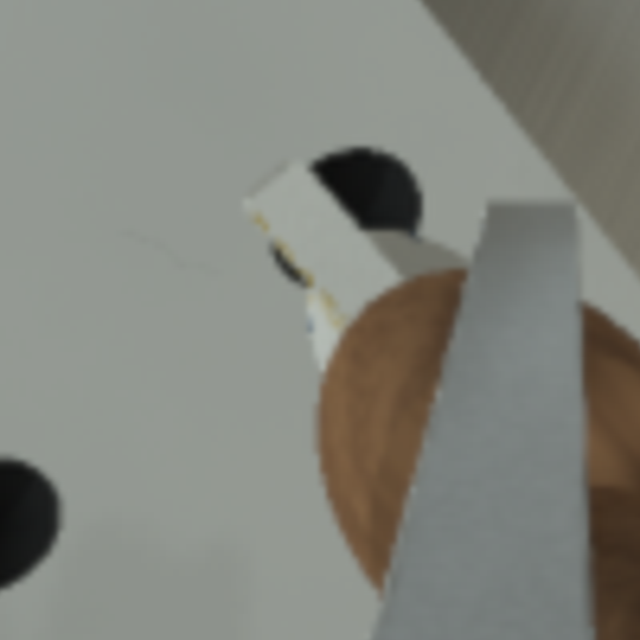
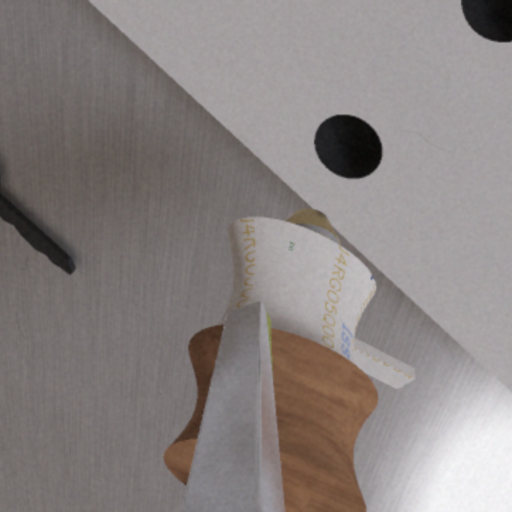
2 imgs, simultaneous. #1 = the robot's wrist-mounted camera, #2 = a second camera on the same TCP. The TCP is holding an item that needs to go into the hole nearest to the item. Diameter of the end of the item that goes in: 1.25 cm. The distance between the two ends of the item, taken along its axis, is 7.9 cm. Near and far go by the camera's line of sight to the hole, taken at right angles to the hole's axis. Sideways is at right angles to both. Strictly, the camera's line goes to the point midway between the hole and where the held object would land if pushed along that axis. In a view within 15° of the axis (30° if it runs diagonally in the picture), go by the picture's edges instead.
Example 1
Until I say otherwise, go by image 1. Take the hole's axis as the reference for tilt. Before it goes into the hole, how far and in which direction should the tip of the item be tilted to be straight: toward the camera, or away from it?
19° toward the camera

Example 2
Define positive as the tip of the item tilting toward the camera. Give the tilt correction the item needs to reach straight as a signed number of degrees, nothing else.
19

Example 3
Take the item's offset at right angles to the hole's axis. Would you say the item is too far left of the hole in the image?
Yes

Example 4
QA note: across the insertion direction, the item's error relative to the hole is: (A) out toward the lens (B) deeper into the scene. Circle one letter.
A

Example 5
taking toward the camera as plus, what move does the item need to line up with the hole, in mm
-1.4 mm

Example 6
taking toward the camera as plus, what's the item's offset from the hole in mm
+1.4 mm
